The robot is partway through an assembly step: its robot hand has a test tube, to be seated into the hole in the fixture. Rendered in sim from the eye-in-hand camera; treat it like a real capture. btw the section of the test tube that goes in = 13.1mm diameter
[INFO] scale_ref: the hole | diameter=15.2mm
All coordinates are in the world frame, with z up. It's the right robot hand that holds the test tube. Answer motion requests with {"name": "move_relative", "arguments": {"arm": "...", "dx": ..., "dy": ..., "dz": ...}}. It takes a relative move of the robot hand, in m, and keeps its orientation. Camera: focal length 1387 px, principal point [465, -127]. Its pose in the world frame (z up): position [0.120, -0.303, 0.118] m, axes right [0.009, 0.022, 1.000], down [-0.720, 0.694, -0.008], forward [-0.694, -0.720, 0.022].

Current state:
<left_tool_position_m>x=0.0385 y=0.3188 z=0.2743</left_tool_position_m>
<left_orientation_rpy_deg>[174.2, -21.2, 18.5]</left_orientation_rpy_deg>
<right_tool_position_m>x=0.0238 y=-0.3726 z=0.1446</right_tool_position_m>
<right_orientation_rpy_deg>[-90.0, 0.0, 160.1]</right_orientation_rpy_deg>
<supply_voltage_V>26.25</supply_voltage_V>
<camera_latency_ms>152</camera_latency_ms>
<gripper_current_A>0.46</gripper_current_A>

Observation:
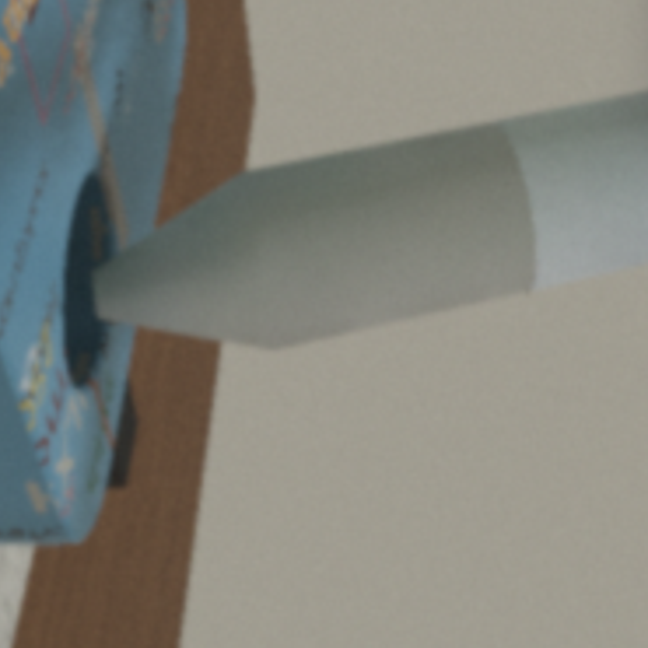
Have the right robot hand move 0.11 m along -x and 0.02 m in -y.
{"name": "move_relative", "arguments": {"arm": "right", "dx": -0.1100, "dy": -0.0200, "dz": 0.0000}}
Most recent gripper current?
0.46 A
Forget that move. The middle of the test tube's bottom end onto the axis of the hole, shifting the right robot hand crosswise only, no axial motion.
{"name": "move_relative", "arguments": {"arm": "right", "dx": -0.0004, "dy": -0.0016, "dz": 0.0000}}
